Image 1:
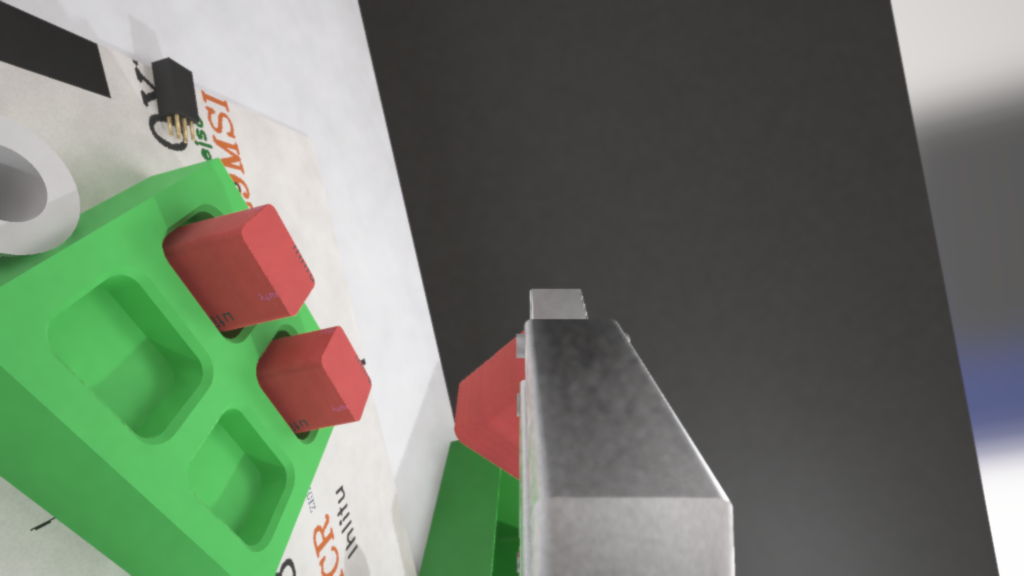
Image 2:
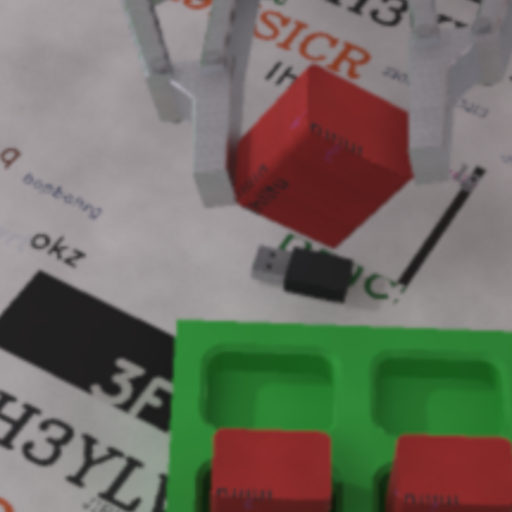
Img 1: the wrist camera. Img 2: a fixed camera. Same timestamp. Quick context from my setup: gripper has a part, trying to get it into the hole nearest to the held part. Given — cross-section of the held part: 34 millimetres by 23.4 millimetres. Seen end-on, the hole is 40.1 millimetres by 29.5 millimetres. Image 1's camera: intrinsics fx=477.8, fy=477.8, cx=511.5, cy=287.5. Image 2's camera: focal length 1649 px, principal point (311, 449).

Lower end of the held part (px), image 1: (499, 434)
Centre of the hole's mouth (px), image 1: (249, 475)
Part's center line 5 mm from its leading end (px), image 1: (511, 426)
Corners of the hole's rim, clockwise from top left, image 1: (237, 399), (295, 473), (261, 553), (186, 476)
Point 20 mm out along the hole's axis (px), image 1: (305, 465)
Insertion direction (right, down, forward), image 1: [-0.97, 0.21, 0.13]
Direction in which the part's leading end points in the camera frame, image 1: [-0.71, 0.61, 0.35]
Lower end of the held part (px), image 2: (287, 194)
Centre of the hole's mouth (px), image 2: (271, 387)
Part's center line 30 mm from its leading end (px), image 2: (352, 131)
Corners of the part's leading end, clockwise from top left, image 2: (236, 136), (340, 186), (338, 252), (231, 203)
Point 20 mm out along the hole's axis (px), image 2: (273, 348)
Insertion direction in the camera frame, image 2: [-0.06, 0.55, 0.83]
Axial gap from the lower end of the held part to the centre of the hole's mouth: 85 mm
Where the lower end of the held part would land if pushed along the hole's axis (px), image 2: (275, 380)
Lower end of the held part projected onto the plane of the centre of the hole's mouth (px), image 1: (242, 480)

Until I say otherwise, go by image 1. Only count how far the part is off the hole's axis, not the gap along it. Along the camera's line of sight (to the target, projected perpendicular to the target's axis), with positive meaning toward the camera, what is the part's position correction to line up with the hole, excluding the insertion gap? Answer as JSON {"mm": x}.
{"mm": -3}

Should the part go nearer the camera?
No

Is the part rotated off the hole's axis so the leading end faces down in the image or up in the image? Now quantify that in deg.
Down, 21°

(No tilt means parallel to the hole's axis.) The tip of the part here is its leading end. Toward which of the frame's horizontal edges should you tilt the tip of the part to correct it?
Toward the top edge

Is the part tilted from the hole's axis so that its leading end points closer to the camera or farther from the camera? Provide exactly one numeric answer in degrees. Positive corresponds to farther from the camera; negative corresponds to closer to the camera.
23
